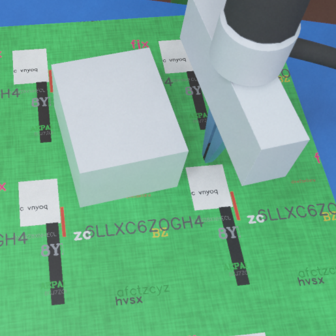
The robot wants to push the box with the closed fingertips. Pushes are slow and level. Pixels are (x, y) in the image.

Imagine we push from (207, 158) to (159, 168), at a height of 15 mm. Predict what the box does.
It slides, and turns clockwise by about 10° (seen from above).
